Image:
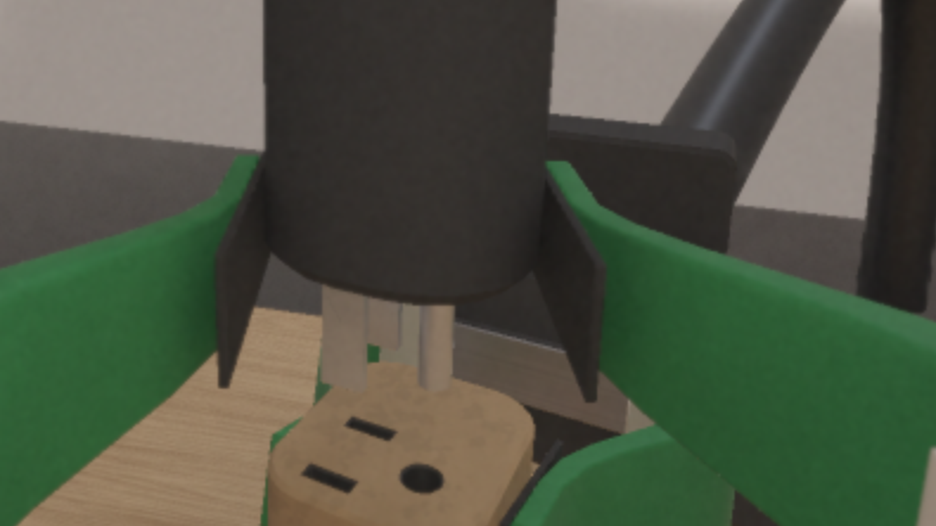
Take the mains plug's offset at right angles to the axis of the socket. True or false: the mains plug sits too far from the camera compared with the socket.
True
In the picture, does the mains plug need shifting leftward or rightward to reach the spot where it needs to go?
It needs shifting leftward.
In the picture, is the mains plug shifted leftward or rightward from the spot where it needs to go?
It's shifted rightward.
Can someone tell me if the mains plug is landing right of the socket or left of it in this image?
It's landing right of it.
